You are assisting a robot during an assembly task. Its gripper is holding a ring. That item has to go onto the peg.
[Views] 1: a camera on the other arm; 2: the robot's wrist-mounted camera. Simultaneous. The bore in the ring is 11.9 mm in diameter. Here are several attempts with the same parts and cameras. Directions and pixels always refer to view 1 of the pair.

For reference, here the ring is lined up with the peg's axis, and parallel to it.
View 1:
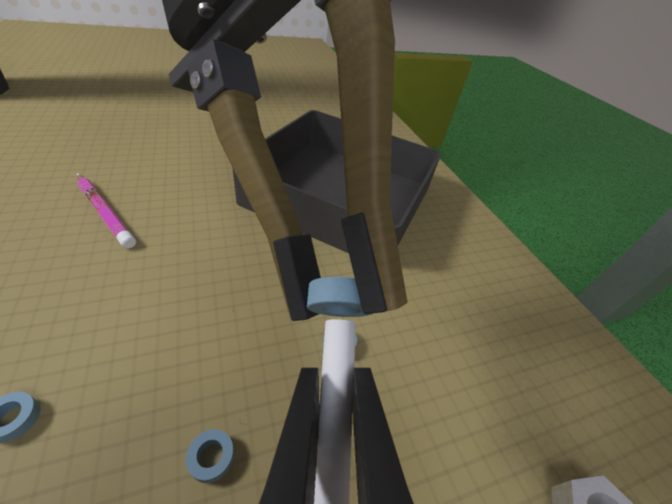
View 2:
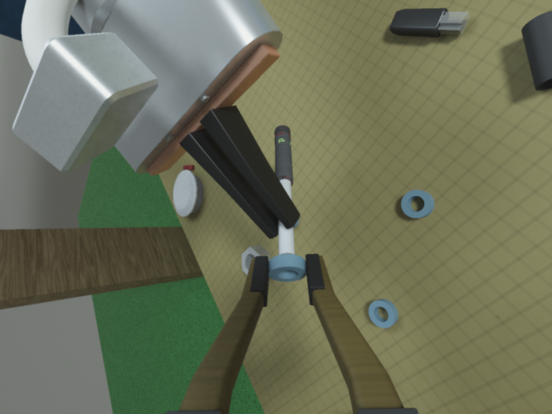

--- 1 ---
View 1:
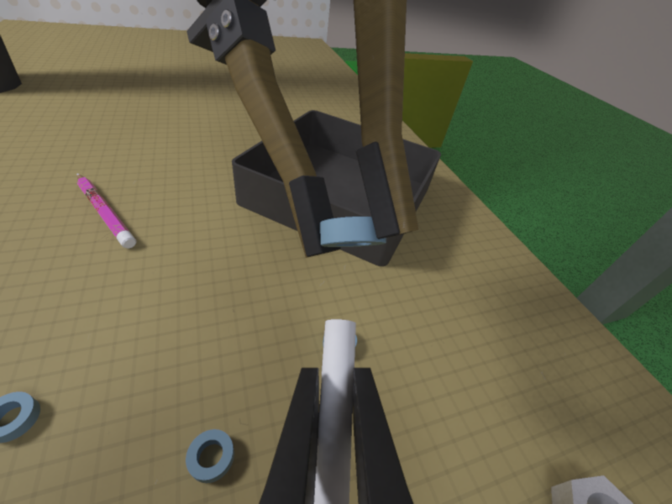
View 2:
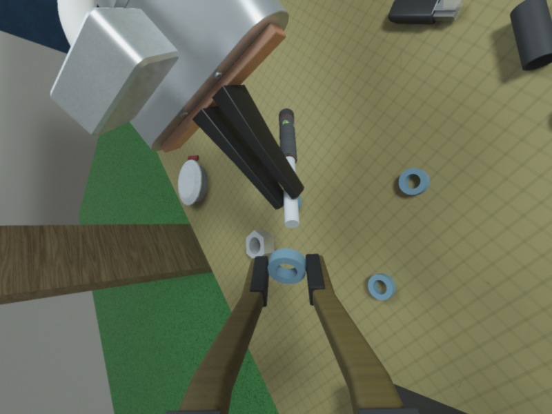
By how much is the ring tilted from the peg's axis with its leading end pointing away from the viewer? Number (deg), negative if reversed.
+19

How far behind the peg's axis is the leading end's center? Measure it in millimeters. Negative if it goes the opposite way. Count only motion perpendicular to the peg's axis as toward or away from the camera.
-2

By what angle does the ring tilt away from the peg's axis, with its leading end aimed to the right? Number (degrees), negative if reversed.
+5

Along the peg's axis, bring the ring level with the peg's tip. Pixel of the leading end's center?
(350,321)

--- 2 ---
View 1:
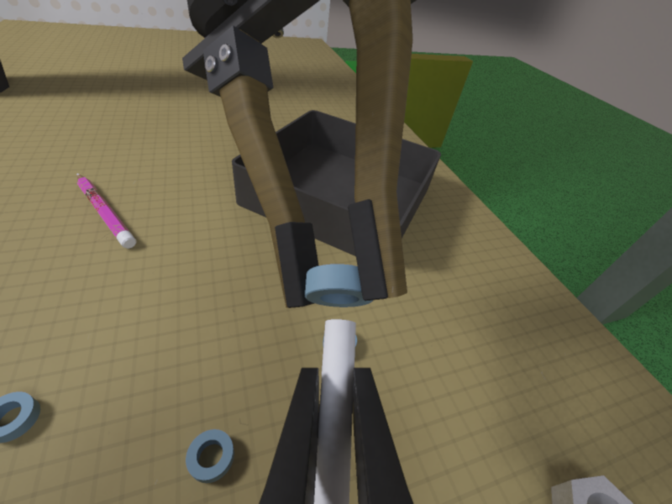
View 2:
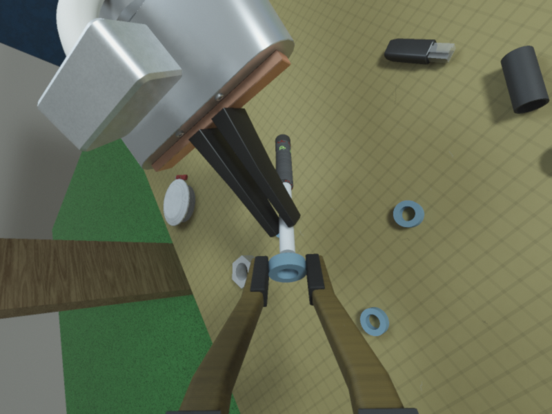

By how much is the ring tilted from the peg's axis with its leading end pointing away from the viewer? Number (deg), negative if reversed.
-1

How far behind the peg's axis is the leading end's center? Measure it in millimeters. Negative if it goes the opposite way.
-2

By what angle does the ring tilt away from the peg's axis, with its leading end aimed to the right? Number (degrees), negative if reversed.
+1

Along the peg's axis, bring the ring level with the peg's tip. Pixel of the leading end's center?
(338,321)

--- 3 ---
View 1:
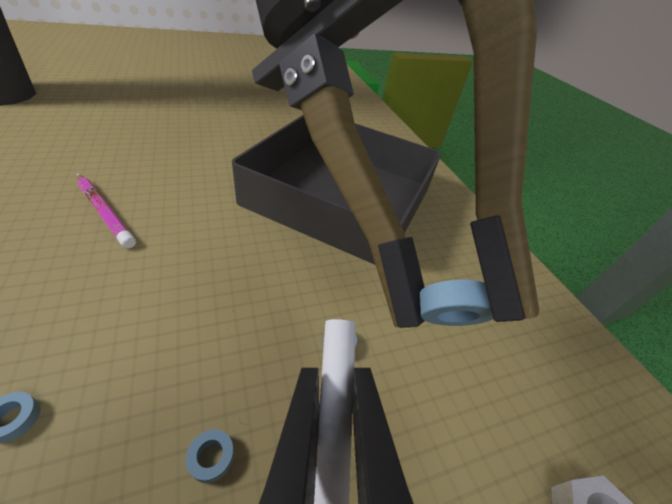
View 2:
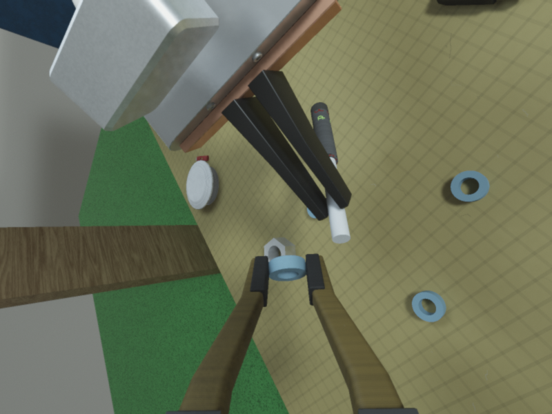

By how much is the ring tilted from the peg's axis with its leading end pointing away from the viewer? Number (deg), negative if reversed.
-5

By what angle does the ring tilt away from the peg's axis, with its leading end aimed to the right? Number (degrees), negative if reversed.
+1

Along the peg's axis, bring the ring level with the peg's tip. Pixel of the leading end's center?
(459,327)
